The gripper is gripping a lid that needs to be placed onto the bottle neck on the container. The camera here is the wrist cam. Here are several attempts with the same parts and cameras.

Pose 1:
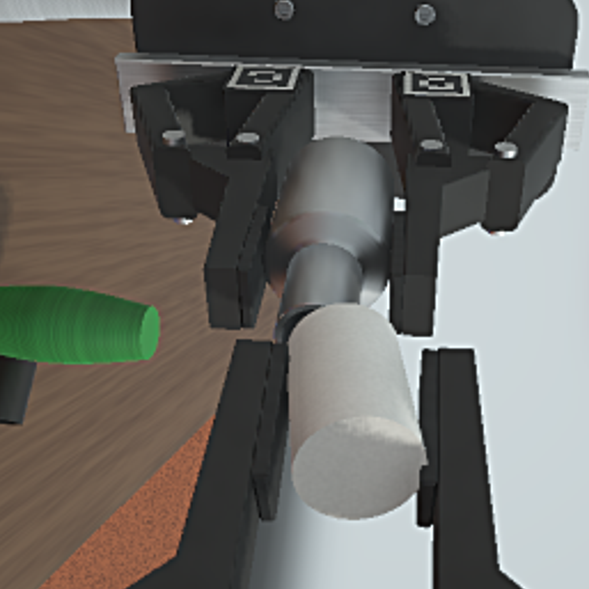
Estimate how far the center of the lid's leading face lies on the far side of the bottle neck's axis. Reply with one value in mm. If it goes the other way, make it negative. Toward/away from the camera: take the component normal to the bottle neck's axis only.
0.0
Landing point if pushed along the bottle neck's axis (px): (343,341)
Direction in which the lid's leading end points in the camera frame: [-0.13, -0.51, 0.85]
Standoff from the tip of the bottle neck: 2.2 mm

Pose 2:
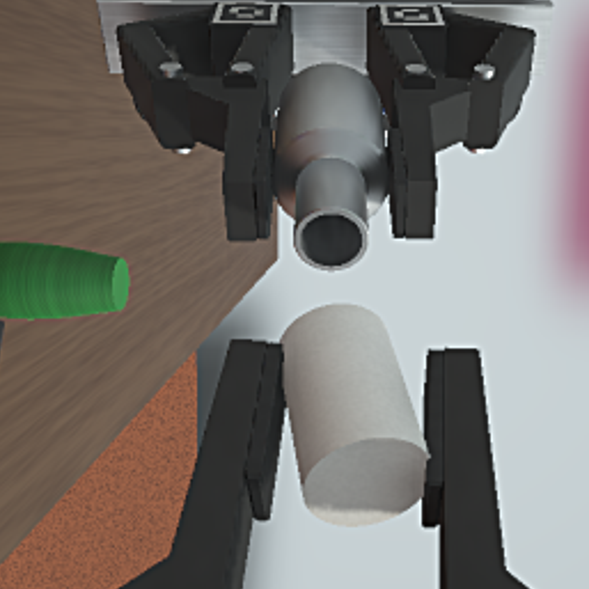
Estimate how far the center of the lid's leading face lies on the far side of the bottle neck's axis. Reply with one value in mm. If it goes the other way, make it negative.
5.3
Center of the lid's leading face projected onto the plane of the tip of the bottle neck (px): (332,266)
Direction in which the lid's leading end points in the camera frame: [-0.22, -0.61, 0.76]
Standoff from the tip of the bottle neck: 21.9 mm

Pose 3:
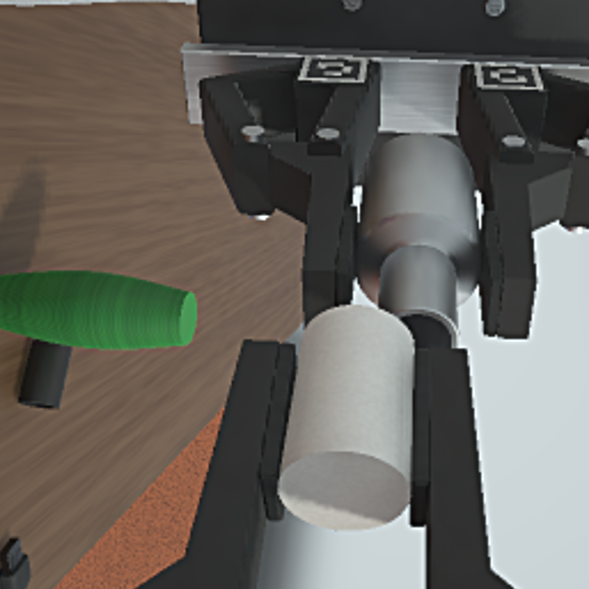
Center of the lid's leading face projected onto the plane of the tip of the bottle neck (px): (358,339)
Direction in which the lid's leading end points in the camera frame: [0.03, -0.66, 0.75]
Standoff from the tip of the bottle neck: 1.5 mm

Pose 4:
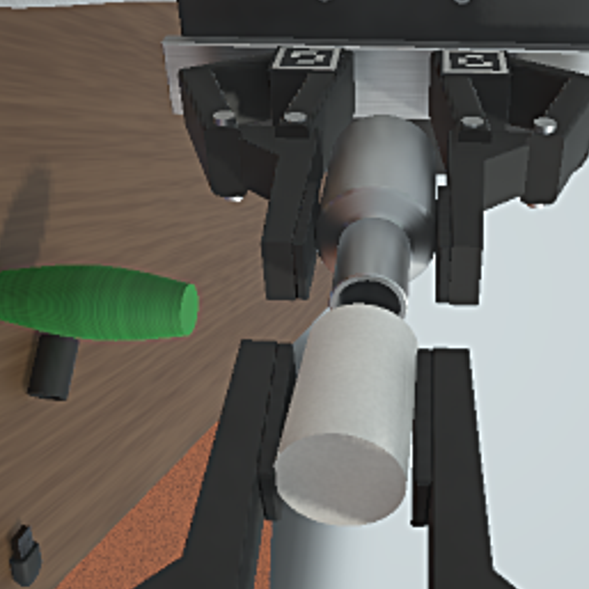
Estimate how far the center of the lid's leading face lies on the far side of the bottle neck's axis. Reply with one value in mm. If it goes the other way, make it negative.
0.0
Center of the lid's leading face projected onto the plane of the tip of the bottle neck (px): (367,307)
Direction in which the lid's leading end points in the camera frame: [0.08, -0.58, 0.81]
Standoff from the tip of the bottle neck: 10.7 mm

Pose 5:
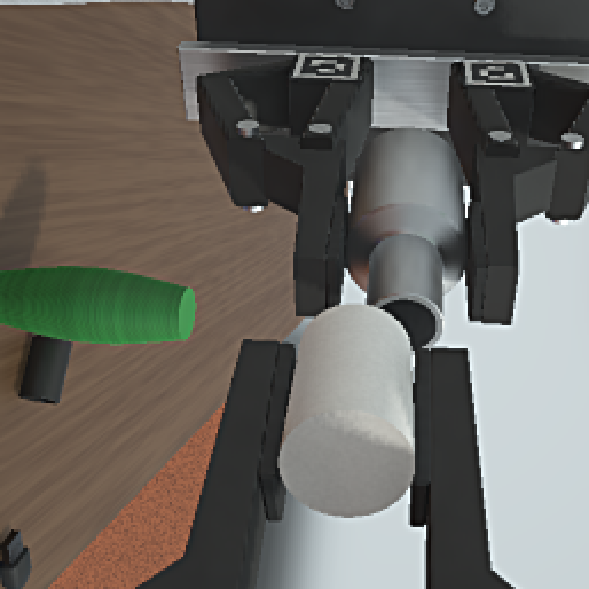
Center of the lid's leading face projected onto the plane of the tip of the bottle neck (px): (358,323)
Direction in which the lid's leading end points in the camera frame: [0.00, -0.47, 0.88]
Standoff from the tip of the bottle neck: 7.2 mm

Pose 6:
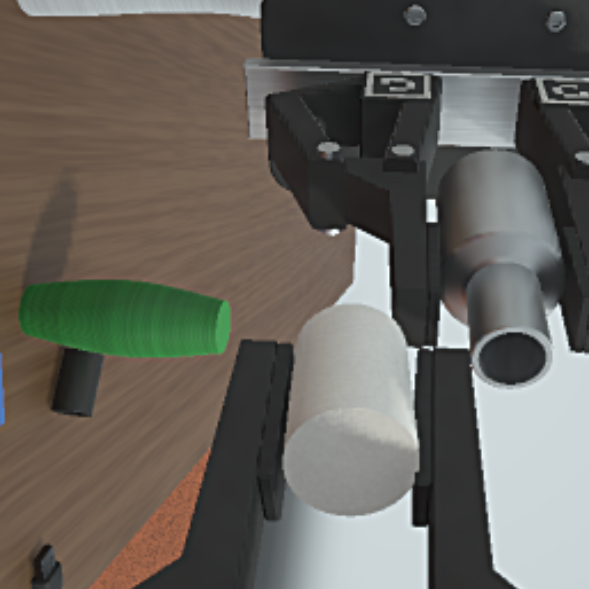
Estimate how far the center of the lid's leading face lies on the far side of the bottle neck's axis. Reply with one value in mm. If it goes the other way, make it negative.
-3.3
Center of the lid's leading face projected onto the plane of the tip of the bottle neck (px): (352,344)
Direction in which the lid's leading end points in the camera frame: [-0.05, -0.46, 0.89]
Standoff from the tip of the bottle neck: 1.8 mm

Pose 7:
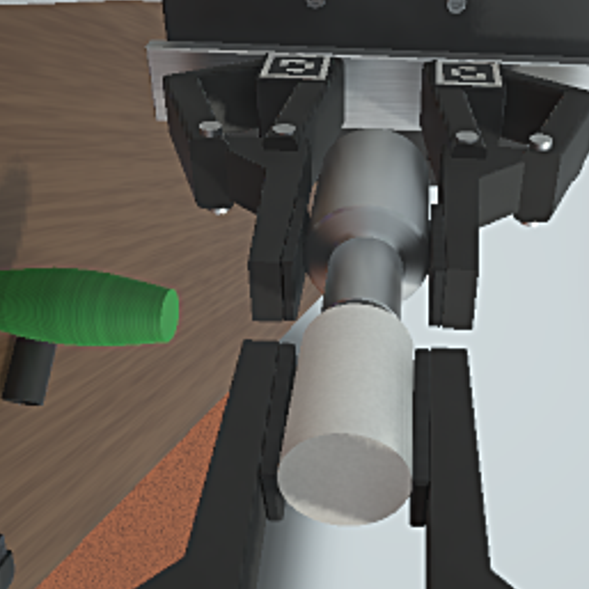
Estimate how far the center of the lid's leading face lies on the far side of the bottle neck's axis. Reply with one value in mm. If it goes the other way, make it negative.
0.0
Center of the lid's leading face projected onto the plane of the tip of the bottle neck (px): (359,331)
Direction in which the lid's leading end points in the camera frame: [0.02, -0.58, 0.81]
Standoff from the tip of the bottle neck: 4.2 mm

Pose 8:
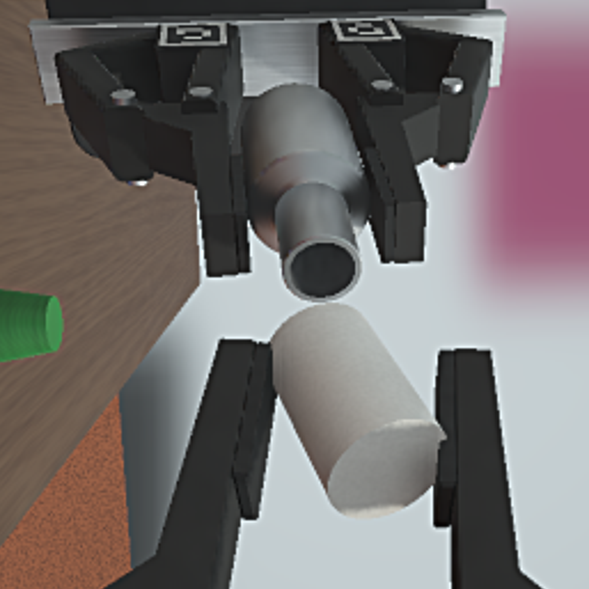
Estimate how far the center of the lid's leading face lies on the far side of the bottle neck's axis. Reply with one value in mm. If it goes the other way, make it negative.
6.0
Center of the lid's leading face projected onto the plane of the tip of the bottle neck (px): (310,303)
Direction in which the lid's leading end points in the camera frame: [-0.41, -0.54, 0.74]
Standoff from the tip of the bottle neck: 12.1 mm
